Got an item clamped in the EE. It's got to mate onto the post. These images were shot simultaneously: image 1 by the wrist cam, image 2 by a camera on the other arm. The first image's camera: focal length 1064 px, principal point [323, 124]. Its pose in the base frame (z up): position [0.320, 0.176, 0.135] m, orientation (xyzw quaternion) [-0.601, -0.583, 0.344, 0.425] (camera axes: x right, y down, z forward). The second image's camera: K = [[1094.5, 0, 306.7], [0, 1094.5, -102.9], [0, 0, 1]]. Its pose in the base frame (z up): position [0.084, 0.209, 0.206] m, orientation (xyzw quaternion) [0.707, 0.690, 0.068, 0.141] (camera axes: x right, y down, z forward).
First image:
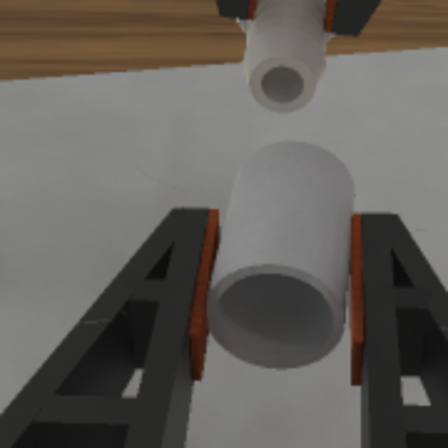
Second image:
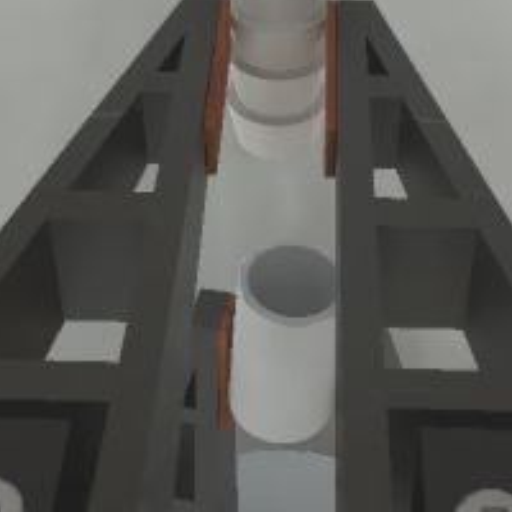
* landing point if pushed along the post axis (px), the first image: [301, 88]
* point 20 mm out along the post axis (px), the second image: [274, 242]
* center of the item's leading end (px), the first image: [295, 190]
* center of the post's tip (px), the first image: [282, 84]
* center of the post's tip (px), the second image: [276, 134]
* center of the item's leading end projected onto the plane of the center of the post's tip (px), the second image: [298, 134]

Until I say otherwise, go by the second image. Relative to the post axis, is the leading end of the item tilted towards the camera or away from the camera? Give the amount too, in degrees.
towards, 1 degree
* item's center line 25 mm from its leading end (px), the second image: [281, 392]
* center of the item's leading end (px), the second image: [294, 280]
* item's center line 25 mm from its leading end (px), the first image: [275, 313]
